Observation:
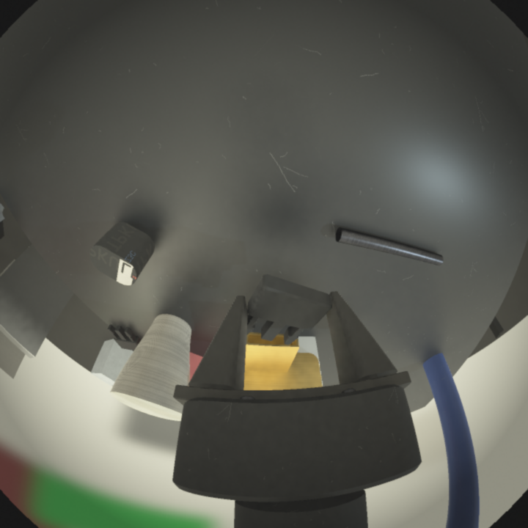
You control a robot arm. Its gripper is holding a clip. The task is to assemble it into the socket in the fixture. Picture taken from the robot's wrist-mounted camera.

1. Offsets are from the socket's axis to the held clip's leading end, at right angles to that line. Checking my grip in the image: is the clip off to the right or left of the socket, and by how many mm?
Left, 4.9 mm
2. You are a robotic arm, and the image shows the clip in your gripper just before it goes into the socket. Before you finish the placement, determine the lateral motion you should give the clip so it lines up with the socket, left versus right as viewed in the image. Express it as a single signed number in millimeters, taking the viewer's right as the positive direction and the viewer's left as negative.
+4.9 mm
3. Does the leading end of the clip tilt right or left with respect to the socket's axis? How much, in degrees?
left, 17°
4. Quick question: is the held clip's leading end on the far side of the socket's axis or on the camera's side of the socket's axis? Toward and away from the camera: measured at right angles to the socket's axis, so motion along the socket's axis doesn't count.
camera's side
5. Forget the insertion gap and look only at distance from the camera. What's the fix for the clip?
Move it away from the camera.
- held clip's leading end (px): (266, 335)
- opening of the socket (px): (272, 339)
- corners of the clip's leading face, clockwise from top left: (242, 324), (288, 335), (289, 345), (241, 334)
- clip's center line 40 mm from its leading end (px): (298, 293)
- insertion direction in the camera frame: [-0.11, 0.79, 0.61]
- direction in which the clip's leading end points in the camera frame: [-0.39, 0.73, 0.57]
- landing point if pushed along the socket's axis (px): (262, 352)
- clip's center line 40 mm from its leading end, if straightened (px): (275, 288)
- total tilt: 17°
